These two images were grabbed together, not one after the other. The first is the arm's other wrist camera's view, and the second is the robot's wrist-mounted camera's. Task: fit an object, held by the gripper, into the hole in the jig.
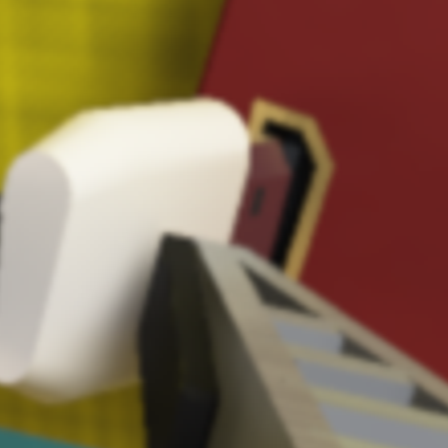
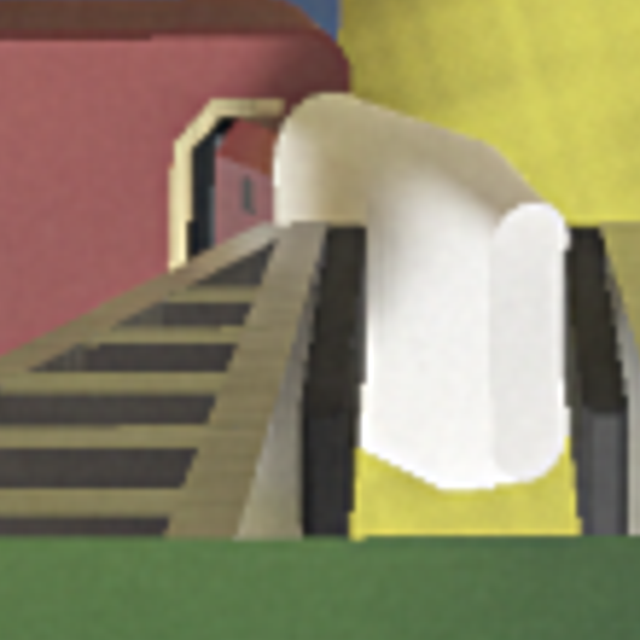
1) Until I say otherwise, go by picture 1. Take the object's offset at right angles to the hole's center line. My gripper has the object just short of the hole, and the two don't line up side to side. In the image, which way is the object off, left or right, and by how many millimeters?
Left, 1 mm
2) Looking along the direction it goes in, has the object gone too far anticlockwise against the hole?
Yes
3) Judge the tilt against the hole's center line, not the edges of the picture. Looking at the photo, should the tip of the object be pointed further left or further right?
It should be pointed further left.
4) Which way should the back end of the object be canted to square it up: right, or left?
It should be canted right.
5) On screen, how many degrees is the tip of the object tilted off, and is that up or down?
5°, down
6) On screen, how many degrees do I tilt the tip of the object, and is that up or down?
5°, up
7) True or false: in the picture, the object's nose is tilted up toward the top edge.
False
